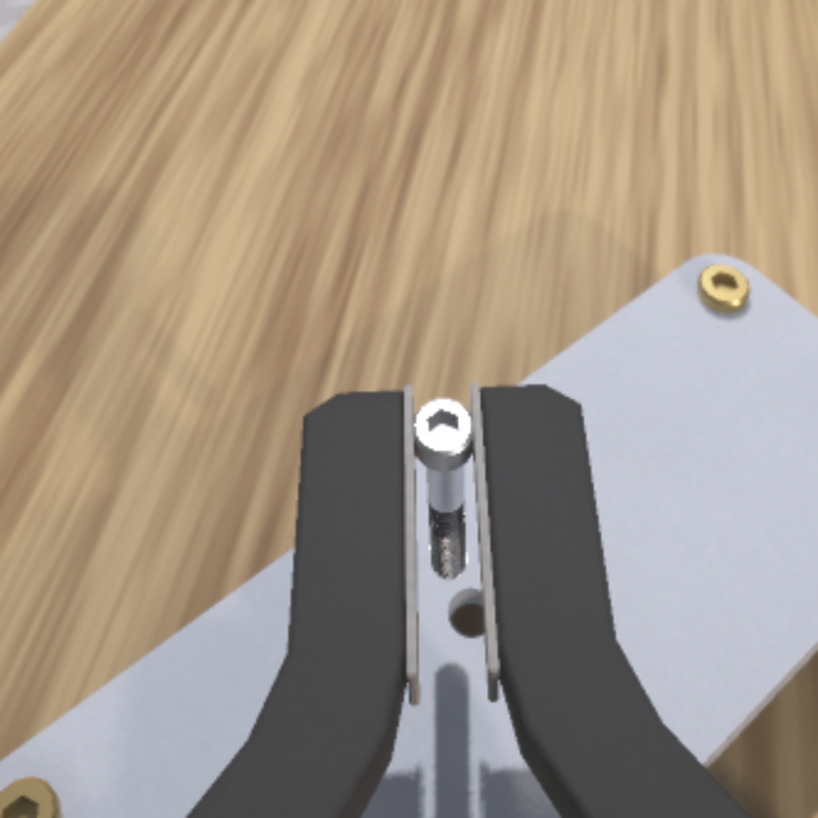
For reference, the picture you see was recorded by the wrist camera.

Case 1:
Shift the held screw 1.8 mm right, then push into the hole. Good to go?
Yes. It's already straight, so go ahead.
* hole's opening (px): [471, 612]
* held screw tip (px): [448, 562]
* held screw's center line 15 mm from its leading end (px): [444, 462]
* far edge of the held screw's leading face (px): [448, 544]
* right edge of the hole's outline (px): [494, 612]
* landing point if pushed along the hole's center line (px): [450, 611]
